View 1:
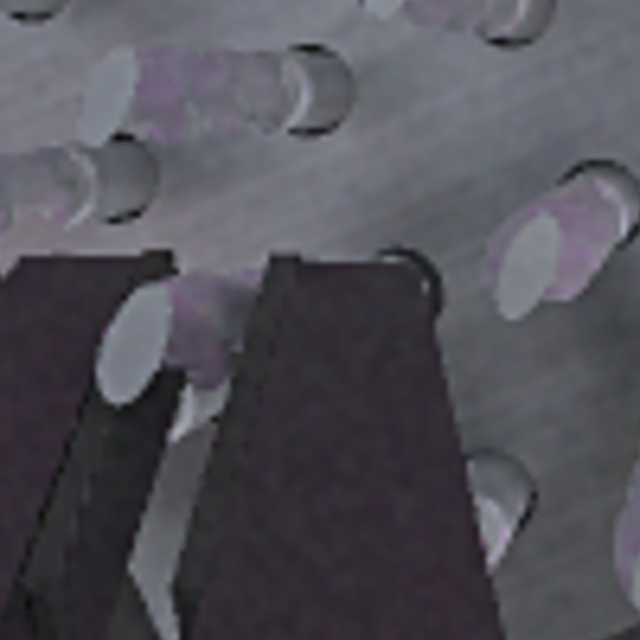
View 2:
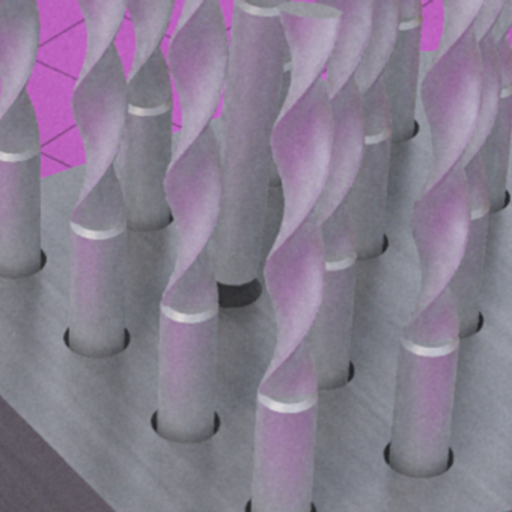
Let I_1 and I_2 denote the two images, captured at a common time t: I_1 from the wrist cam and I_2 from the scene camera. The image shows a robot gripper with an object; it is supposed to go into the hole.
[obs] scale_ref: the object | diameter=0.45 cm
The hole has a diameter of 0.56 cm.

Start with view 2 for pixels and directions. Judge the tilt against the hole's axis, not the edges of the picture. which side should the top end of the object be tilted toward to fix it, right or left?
left
